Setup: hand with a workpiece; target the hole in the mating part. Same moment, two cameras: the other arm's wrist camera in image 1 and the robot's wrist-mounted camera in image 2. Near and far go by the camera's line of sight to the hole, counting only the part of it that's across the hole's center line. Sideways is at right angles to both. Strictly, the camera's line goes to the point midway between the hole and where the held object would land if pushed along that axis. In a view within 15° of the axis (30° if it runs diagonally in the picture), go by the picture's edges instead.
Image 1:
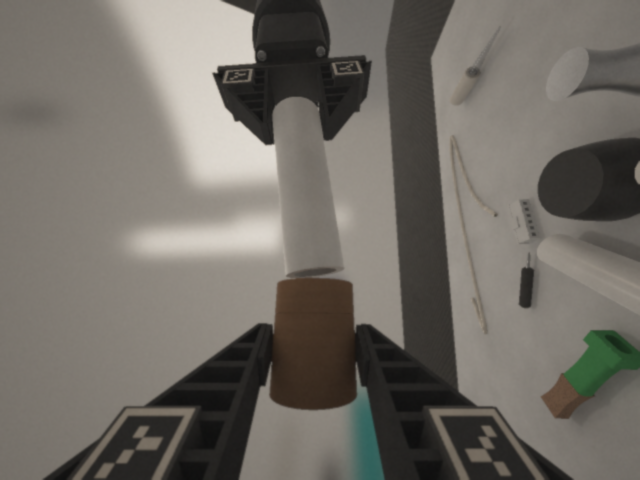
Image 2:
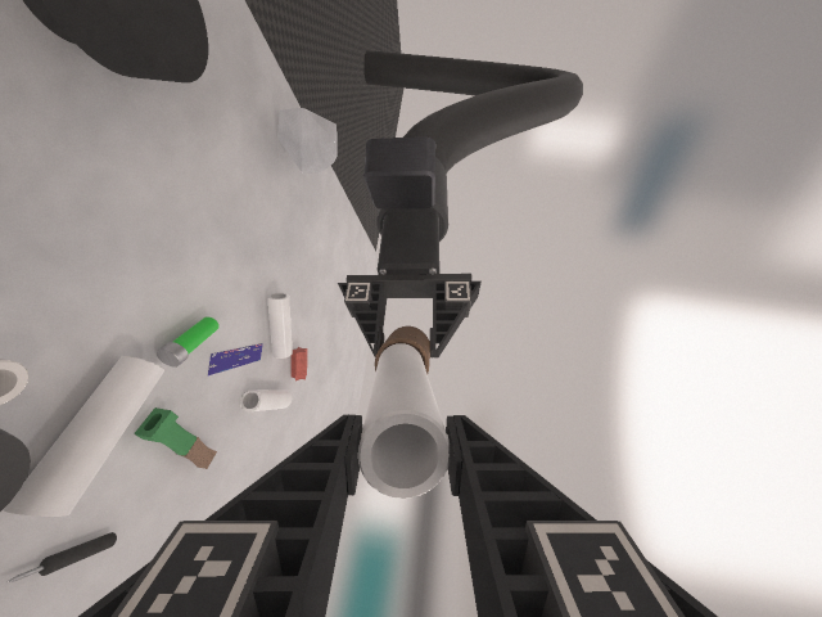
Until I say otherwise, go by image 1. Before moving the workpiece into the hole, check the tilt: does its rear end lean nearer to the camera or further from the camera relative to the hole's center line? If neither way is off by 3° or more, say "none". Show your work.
Tip at [315, 272]
50 mm back along its center line: [302, 169]
If it were straight, that would be at [316, 171]
The difference has a component of 1.9 px nearer to the camera
At about 1.28 px/mm, that's 1.9 / 1.28 = 1.5 mm
Its rear end leans asin(1.5 / 50) = 2° that way, so its tip points further from the camera
Answer: none
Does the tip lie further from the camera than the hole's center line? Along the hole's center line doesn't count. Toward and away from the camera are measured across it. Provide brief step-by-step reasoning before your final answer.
Image 1: tip at [315, 272], hole at [315, 283]
Image 2: tip at [400, 365], hole at [401, 365]
Let g be the gap along the axis, d the offset away from image 1's camera, and s the offset to the right in image 1
s ≈ 0.0 mm
In image 1 it looks 4.5 mm out along the axis: 0.99 g - 0.14 d = 4.5
In image 2 it looks 0.2 mm out along the axis: 0.33 g + 0.88 d + 0.34 s = 0.2
Solving: g = 4.3 mm, d = -1.4 mm
Answer: No
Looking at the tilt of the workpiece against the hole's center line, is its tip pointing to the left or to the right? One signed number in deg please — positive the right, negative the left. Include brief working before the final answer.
Tip at [315, 272]
50 mm back along its center line: [302, 169]
If it were straight, that would be at [316, 171]
The difference has a component of 14.1 px to the left
At about 2.06 px/mm, that's 14.1 / 2.06 = 6.8 mm
Its rear end leans asin(6.8 / 50) = 8° that way, so its tip points to the right
Answer: 8
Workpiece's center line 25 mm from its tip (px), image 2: [401, 381]
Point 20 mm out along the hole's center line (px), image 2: [396, 378]
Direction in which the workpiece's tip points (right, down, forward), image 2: [-0.05, -0.09, 0.99]
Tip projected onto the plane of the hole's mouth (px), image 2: [401, 363]
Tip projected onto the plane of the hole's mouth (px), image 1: [315, 283]
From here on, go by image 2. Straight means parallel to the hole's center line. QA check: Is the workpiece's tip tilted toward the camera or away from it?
The tip is tilted 4° away from the camera.
